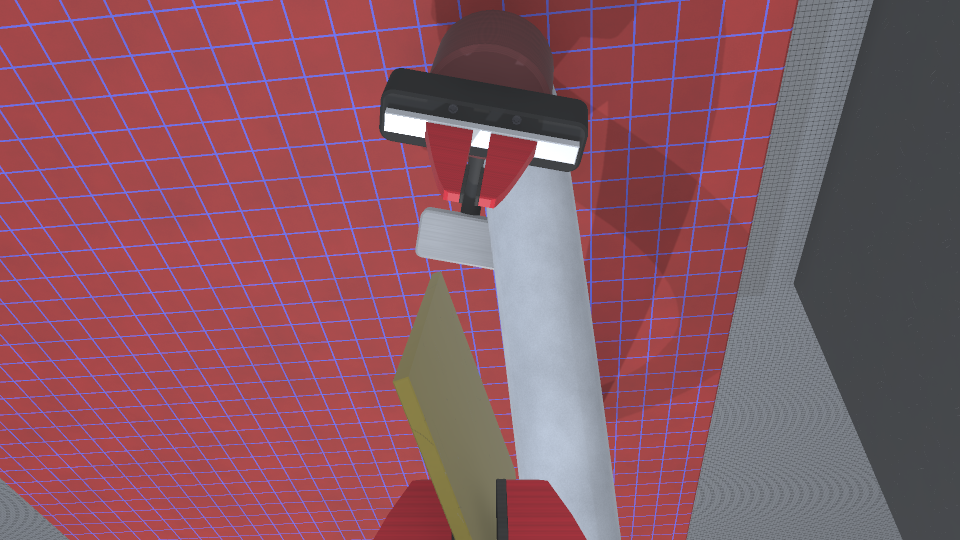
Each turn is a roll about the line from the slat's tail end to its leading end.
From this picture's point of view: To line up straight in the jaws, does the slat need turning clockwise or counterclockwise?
Clockwise

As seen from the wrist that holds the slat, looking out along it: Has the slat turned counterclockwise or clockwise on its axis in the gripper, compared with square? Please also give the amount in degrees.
20° counterclockwise
